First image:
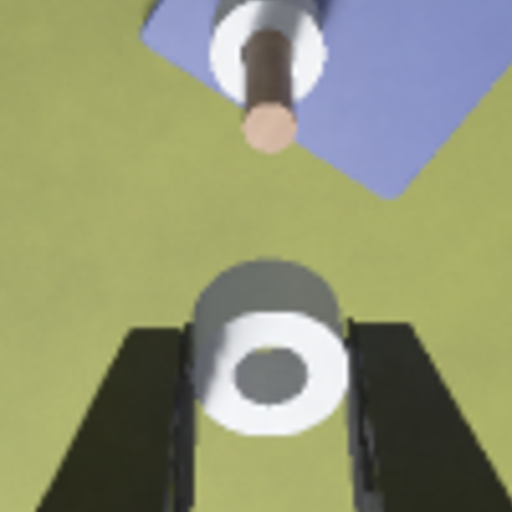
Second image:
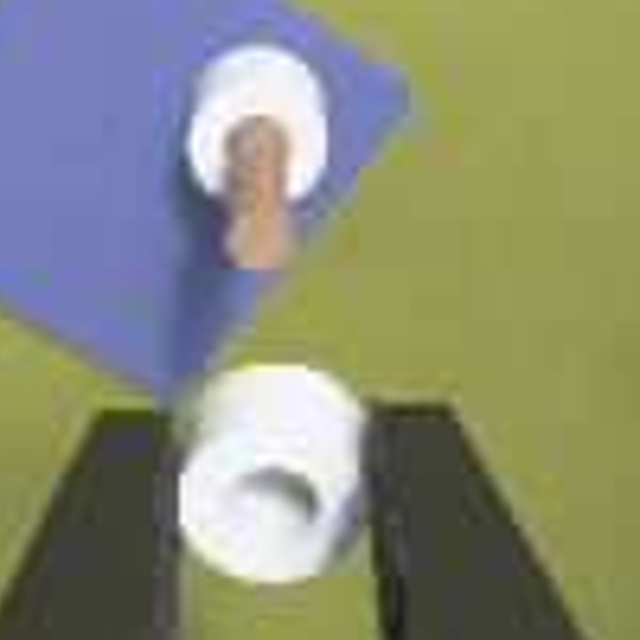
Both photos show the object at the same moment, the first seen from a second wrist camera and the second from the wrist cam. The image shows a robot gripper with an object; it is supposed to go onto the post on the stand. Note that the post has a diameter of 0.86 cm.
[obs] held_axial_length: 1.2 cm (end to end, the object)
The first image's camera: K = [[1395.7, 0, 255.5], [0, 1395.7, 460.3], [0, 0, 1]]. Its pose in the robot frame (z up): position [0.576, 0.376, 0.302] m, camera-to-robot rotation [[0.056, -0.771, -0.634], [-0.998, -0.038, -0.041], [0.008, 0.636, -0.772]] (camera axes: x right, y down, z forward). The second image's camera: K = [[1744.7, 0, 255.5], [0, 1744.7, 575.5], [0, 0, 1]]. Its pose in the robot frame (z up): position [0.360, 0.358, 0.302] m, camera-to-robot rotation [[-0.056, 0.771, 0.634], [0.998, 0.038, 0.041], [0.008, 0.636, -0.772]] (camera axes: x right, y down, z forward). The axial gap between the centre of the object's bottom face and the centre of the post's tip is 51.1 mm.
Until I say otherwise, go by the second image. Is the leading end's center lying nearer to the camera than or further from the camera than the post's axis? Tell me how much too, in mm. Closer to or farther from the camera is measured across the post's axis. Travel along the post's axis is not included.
3.3 mm nearer
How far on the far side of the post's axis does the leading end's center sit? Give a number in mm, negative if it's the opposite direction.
-3.3
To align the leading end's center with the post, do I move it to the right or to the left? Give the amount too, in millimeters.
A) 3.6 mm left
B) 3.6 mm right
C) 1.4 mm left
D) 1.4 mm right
C
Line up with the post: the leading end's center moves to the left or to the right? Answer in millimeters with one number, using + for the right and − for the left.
-1.4
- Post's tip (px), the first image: (270, 128)
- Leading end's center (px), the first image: (266, 321)
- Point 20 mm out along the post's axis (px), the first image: (272, 187)
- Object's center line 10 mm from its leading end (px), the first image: (270, 365)
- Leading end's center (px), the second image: (276, 440)
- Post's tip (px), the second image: (259, 242)
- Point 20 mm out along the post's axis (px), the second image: (261, 320)
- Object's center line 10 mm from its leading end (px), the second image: (274, 493)
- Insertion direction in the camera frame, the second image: [-0.01, -0.64, 0.77]
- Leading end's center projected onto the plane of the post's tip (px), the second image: (269, 220)
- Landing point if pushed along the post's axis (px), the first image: (261, 147)
